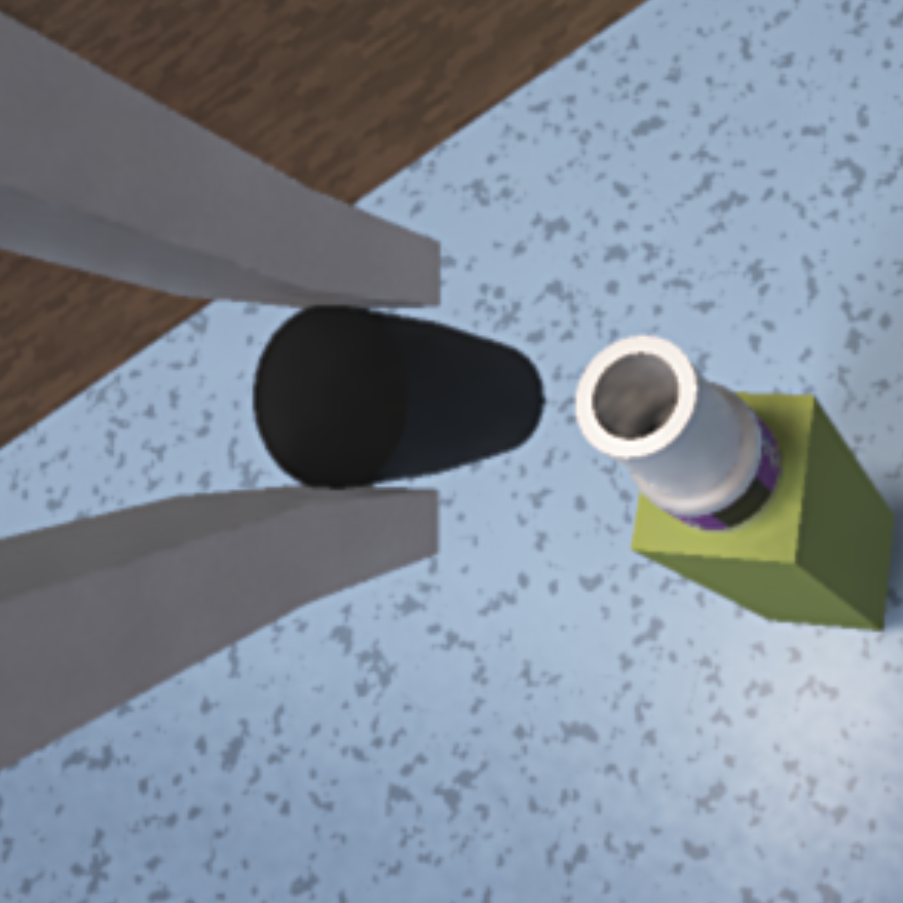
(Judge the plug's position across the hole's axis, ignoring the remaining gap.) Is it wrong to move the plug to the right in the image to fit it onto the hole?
Yes
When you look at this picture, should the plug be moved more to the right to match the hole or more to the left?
left
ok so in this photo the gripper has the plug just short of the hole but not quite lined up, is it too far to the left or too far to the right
too far to the right
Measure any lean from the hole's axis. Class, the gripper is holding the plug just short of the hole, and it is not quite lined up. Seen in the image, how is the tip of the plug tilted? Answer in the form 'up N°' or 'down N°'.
up 18°
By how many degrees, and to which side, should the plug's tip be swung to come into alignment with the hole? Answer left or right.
4 degrees, left
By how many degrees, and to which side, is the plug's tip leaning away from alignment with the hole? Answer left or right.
4 degrees, right
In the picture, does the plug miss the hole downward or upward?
It misses downward in the picture.
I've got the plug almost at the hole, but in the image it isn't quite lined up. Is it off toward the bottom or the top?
bottom
